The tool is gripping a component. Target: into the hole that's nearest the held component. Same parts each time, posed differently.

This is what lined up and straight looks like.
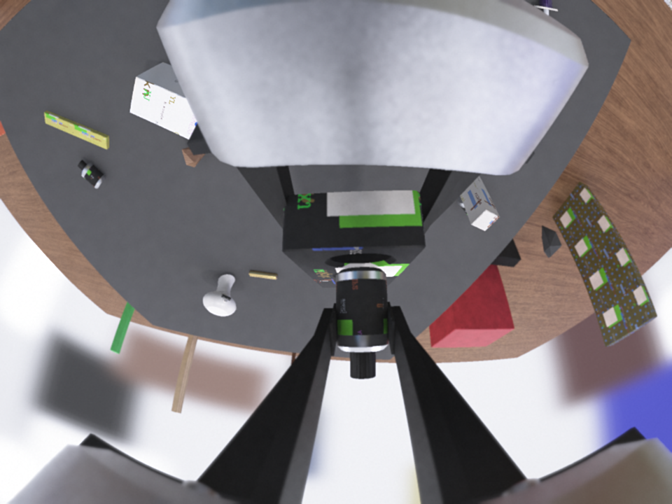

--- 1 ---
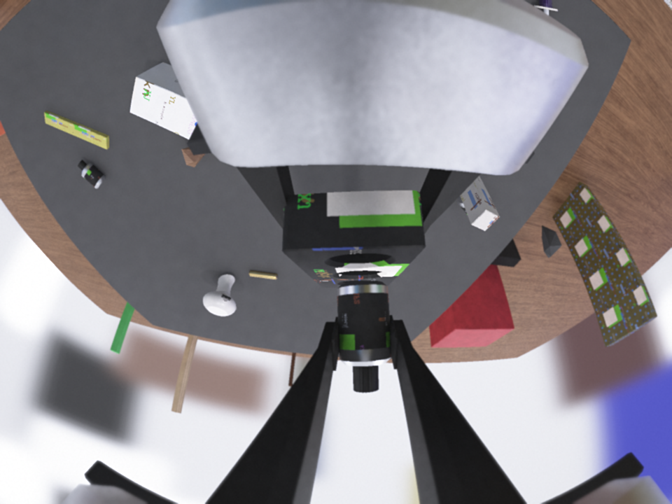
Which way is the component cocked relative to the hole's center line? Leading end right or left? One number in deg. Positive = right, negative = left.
-1.2
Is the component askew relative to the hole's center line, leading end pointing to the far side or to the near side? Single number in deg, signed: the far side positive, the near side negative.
1.2
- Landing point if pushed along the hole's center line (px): (361, 261)
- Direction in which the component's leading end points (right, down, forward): [-0.03, -0.96, 0.26]
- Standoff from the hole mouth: 9.7 mm

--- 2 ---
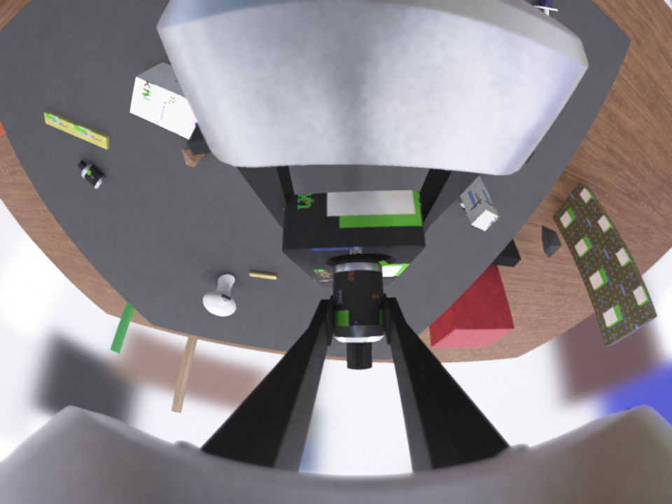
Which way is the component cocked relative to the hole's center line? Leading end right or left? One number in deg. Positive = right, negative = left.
0.0
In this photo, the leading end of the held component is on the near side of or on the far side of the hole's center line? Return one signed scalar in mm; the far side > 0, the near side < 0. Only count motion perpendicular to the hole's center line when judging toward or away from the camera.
1.5
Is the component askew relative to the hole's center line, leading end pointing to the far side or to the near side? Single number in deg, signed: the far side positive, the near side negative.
0.0
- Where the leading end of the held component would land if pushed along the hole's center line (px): (357, 262)
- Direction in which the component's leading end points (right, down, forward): [-0.01, -0.97, 0.24]
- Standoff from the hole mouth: 0.1 mm

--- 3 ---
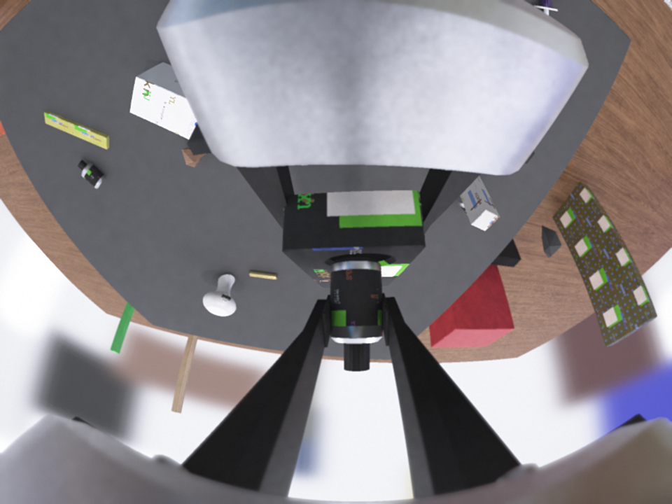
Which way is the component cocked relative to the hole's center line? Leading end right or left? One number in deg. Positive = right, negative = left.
0.5
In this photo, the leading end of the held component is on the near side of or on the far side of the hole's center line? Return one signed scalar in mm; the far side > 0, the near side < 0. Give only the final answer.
-1.7
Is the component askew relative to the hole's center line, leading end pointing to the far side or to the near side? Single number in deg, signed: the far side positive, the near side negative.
0.0
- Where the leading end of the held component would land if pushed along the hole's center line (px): (355, 261)
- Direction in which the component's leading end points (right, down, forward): [0.00, -0.97, 0.24]
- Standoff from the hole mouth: 0.2 mm

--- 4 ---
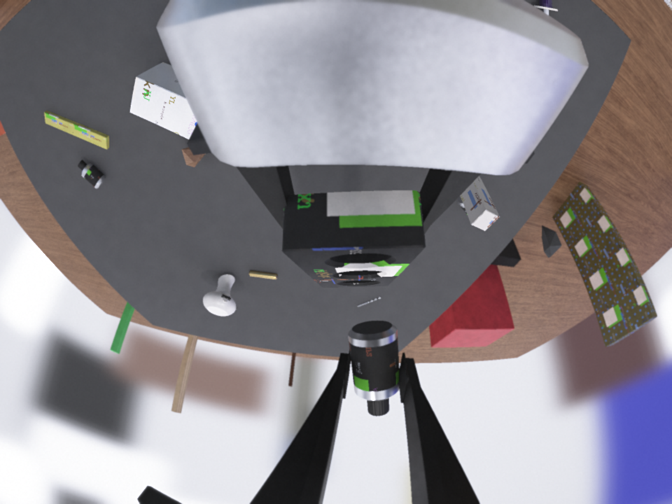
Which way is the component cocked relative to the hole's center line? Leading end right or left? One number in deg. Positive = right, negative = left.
-4.0
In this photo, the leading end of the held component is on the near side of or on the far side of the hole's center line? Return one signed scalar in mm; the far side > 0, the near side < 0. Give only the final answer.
4.9
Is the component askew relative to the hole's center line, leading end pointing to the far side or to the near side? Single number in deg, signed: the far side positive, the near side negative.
-17.0
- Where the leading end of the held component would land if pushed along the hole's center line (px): (370, 263)
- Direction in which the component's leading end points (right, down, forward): [-0.12, -0.99, -0.04]
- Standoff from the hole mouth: 28.4 mm

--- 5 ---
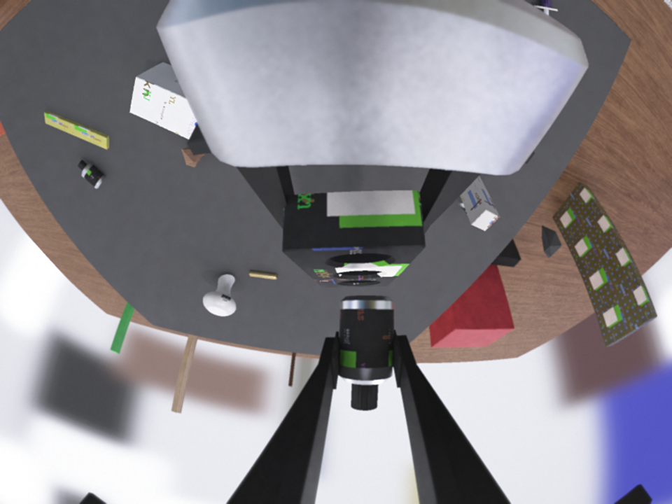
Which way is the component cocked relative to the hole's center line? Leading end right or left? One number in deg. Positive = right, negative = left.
2.3
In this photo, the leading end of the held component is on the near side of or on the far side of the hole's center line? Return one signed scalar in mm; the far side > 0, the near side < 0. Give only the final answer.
-5.4
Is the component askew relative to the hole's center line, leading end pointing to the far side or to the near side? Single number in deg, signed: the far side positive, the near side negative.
0.3
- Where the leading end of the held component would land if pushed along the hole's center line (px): (365, 258)
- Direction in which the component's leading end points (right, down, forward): [0.03, -0.97, 0.24]
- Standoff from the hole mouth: 15.9 mm

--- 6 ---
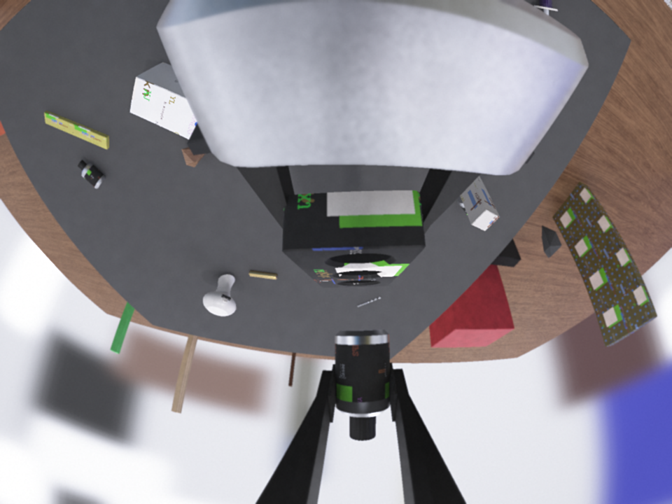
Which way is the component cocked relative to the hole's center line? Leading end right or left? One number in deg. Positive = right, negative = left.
0.0
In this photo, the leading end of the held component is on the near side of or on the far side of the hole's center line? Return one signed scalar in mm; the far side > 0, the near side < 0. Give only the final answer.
-5.4
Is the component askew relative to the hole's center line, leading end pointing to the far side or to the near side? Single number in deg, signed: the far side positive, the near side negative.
1.8
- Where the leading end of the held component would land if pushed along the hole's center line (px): (360, 259)
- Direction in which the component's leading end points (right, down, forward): [-0.01, -0.96, 0.27]
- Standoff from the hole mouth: 29.2 mm

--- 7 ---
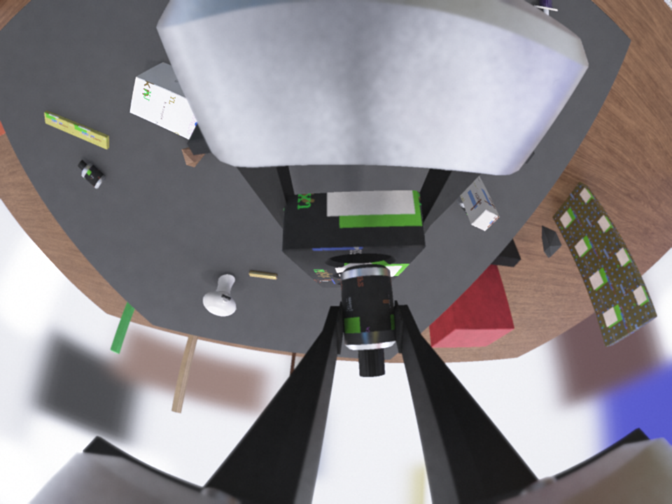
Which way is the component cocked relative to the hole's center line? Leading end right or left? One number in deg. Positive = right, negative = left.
-2.7
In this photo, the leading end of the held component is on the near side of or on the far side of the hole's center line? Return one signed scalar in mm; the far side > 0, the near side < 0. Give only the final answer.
0.5
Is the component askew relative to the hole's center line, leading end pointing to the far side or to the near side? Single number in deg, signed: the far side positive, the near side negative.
2.1
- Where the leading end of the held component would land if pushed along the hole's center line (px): (364, 261)
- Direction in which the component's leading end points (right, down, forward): [-0.06, -0.96, 0.28]
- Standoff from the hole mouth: 3.1 mm
